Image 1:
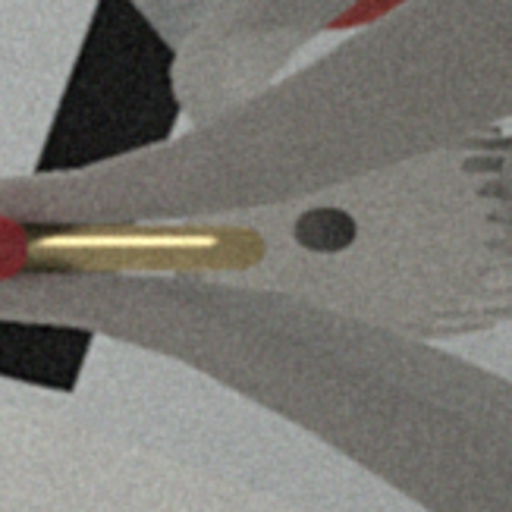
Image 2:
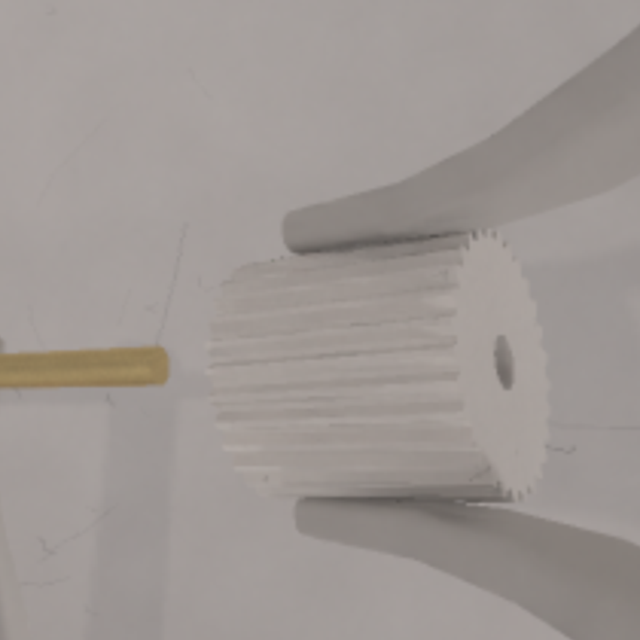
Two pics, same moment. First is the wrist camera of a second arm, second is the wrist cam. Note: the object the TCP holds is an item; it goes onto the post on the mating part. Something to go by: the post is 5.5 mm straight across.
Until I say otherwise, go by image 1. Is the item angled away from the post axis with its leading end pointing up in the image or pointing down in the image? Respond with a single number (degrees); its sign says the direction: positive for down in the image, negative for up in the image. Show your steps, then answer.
Leading end at (324, 229)
20 mm back along its center line: (406, 227)
If it were straight, that would be at (421, 230)
The difference has a component of 3.3 px up in the image
At about 7.59 px/mm, that's 3.3 / 7.59 = 0.4 mm
Its rear end leans asin(0.4 / 20) = 1° that way, so its leading end points down in the image
Answer: 1
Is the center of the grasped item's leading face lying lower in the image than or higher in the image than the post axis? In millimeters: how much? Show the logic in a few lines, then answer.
Leading end at (324, 229), post at (237, 248)
Gap along the axis ≈ 13.4 mm
Pushed straight on, it lands at (254, 229)
Its miss has a component of 18.8 px up in the image
Scale that way ≈ 8.21 px/mm
Offset = 18.8 / 8.21 = 2.3 mm
Answer: Higher, 2.3 mm
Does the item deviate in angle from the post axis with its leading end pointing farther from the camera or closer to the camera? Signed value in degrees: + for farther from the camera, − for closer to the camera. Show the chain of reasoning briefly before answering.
Leading end at (324, 229)
20 mm back along its center line: (406, 227)
If it were straight, that would be at (421, 230)
The difference has a component of 14.1 px farther from the camera
At about 10.62 px/mm, that's 14.1 / 10.62 = 1.3 mm
Its rear end leans asin(1.3 / 20) = 4° that way, so its leading end points closer to the camera
Answer: -4
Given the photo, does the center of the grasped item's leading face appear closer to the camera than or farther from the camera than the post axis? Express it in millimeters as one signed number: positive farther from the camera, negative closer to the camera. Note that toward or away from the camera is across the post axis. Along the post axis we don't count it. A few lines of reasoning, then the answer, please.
Image 1: leading end at (324, 229), post at (237, 248)
Image 2: leading end at (265, 379), post at (160, 365)
Let g be the gap along the axis, d the offset away from image 1's camera, and s the offset downward in image 1
s ≈ -2.3 mm
In image 1 it looks 7.8 mm out along the axis: 0.47 g - 0.88 d - 0.01 s = 7.8
In image 2 it looks 11.4 mm out along the axis: 0.91 g - 0.12 d + 0.41 s = 11.4
Solving: g = 13.3 mm, d = -1.7 mm
Answer: -1.7
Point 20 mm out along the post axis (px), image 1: (339, 248)
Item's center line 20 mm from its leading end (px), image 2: (471, 365)
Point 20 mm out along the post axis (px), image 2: (332, 360)
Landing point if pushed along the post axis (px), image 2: (154, 382)
